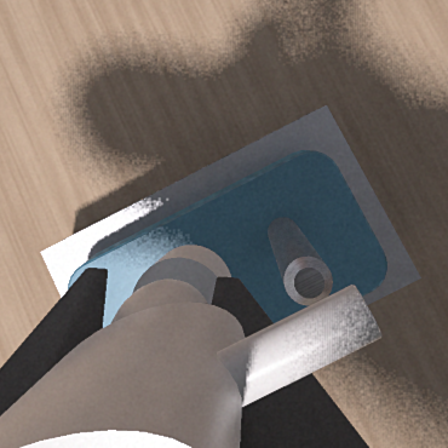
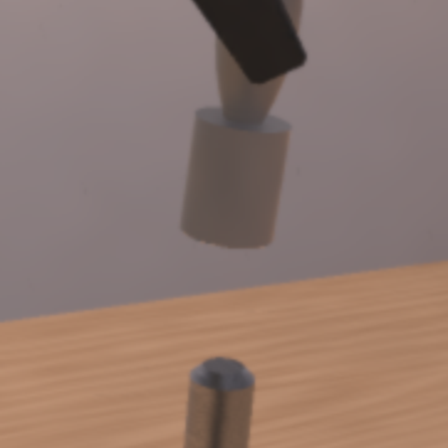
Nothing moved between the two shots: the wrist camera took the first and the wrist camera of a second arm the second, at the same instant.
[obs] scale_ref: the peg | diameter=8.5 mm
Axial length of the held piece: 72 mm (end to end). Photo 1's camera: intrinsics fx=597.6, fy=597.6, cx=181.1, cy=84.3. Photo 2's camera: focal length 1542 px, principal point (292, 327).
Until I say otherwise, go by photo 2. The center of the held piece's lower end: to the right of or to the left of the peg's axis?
Left

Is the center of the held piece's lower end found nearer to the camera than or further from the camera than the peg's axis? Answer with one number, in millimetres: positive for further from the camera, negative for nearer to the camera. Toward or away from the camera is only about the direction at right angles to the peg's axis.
19.7

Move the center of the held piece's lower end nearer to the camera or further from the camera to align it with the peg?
Nearer

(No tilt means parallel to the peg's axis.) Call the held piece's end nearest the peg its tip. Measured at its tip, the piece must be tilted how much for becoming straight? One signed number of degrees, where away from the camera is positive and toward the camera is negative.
+2°

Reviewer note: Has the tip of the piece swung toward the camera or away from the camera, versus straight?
The tip has swung 2° toward the camera.
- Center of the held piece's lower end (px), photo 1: (191, 287)
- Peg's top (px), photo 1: (309, 283)
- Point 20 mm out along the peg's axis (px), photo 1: (326, 315)
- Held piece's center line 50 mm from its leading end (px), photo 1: (125, 400)
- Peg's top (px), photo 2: (223, 365)
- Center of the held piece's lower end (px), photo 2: (226, 234)
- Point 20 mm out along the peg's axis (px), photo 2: (237, 219)
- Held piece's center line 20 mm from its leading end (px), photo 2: (247, 92)
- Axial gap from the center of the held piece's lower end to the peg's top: 11.2 mm
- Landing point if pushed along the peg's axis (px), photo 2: (219, 309)
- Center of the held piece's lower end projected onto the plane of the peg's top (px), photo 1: (196, 272)
